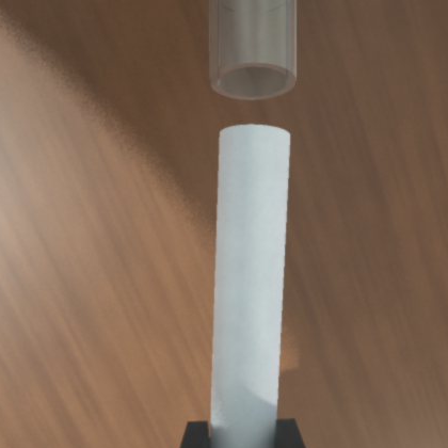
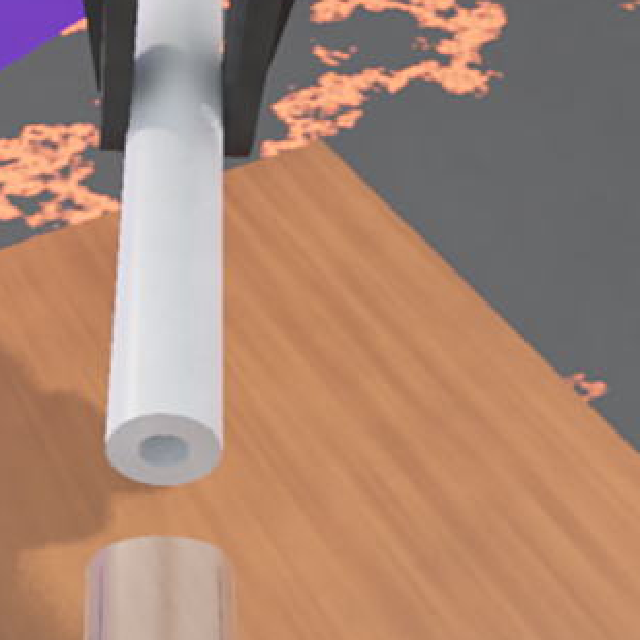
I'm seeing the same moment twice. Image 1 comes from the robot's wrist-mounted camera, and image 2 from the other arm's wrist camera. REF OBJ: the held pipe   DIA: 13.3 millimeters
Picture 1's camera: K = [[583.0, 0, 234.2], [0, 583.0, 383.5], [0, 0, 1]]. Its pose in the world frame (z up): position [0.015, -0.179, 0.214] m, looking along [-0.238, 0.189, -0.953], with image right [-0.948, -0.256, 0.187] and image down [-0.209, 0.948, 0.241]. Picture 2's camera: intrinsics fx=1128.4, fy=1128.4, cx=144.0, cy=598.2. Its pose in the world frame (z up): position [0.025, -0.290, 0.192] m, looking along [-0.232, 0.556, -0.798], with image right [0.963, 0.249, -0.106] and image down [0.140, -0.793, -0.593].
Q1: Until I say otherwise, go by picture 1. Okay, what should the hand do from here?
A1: Tilt the held pipe's rear end 3° right and 3° to the near side, pivoting on its tip. Move the held pipe 6.9 mm to the far side. Then slide it straight in.
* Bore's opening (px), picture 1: (252, 82)
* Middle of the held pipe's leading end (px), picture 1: (254, 135)
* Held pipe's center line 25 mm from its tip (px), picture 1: (249, 269)
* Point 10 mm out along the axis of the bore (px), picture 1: (252, 134)
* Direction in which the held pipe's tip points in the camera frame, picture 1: [0.04, -0.99, -0.14]
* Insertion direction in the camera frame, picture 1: [-0.01, -1.00, -0.08]
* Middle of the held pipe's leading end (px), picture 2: (163, 450)
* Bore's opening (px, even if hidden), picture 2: (160, 573)
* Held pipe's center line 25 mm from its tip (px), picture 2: (168, 294)
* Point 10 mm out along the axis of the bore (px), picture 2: (159, 500)
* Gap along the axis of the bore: 12.4 mm
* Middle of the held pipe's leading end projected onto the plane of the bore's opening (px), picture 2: (164, 543)
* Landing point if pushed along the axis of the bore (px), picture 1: (254, 66)
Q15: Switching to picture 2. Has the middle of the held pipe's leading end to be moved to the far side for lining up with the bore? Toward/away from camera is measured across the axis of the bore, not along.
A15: Yes
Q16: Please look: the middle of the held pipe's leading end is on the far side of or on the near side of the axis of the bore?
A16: Near side
